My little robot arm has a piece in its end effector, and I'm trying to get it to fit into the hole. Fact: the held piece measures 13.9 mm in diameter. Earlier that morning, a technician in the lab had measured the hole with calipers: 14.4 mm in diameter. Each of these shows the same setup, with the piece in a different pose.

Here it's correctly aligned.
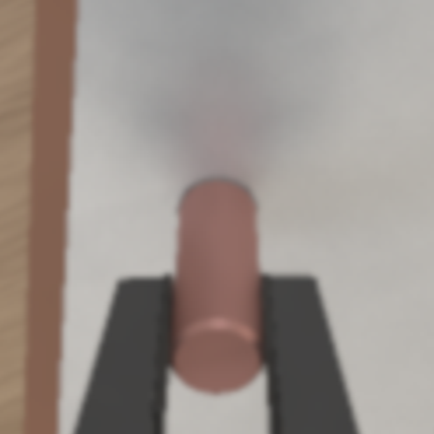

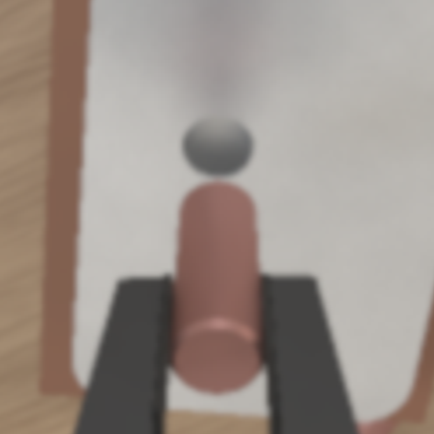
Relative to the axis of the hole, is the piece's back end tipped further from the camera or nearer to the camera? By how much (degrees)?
0°
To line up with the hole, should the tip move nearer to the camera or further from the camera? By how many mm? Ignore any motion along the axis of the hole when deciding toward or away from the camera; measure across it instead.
0.0 mm
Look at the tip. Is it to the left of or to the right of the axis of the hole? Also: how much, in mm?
0.0 mm
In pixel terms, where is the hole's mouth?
(217, 148)
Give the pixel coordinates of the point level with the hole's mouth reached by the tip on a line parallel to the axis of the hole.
(218, 148)

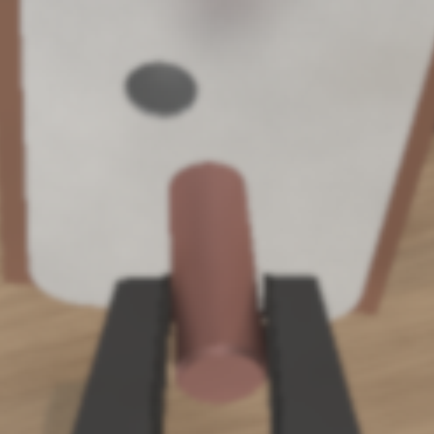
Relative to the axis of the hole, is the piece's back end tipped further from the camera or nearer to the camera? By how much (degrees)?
Nearer, 2°
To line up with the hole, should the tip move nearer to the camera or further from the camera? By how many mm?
Nearer, 0.4 mm
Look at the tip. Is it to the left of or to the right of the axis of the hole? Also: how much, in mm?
Right, 9.8 mm
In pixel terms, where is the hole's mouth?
(160, 90)
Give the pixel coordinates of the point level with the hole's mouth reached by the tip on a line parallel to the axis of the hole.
(211, 96)

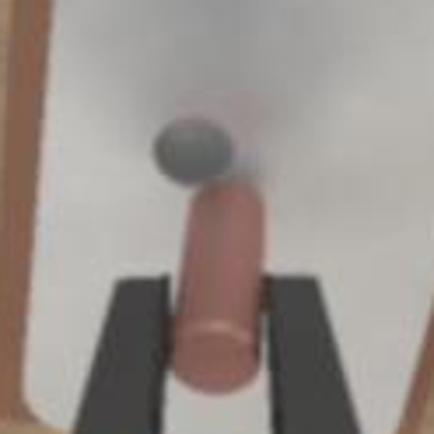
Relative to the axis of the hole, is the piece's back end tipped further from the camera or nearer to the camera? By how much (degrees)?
Further, 1°
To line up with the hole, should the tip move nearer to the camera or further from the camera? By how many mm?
Nearer, 9.9 mm
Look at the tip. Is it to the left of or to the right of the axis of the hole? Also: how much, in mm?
Right, 6.2 mm
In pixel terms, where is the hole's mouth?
(193, 153)
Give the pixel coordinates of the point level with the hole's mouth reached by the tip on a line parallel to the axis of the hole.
(227, 202)

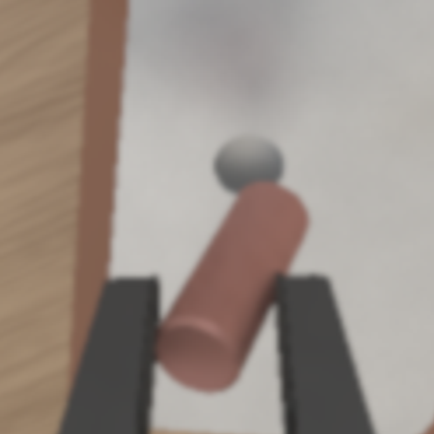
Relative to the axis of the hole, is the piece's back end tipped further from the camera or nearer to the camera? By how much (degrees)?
Further, 3°
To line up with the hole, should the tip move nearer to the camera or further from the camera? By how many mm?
Further, 4.3 mm
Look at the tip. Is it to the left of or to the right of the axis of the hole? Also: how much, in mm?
Right, 3.9 mm
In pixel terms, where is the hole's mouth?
(248, 167)
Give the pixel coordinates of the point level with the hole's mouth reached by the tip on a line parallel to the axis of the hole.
(266, 146)

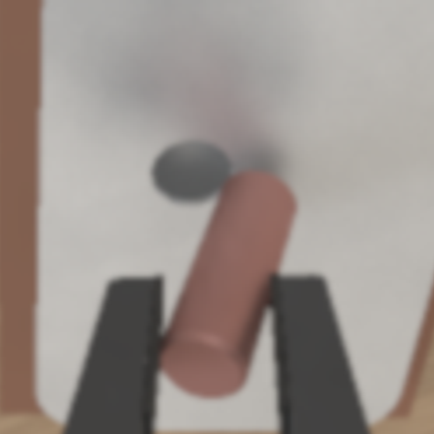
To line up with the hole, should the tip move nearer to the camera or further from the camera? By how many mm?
Nearer, 5.0 mm
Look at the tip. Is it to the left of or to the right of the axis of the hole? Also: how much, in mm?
Right, 11.2 mm
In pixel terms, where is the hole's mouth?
(191, 173)
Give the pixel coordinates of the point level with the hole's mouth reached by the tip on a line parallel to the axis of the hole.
(257, 187)

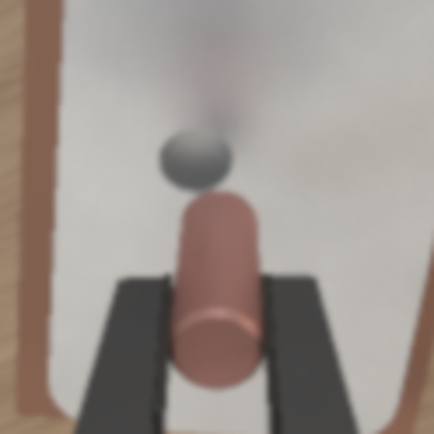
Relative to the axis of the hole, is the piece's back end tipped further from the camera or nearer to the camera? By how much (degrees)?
Nearer, 5°
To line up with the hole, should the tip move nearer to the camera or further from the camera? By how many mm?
Nearer, 2.7 mm
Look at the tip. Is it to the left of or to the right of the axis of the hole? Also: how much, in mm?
Right, 4.5 mm
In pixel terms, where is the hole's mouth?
(195, 161)
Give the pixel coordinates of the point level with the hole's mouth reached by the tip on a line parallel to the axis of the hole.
(218, 174)

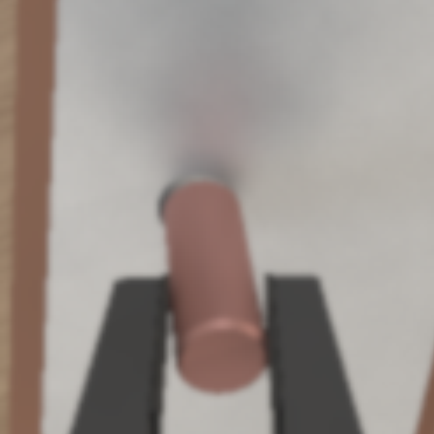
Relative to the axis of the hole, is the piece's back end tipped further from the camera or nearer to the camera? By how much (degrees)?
0°
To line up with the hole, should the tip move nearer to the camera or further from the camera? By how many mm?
Further, 1.7 mm
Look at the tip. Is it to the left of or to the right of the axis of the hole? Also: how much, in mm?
Right, 1.0 mm
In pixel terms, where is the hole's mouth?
(196, 209)
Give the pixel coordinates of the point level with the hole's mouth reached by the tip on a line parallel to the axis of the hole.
(202, 201)
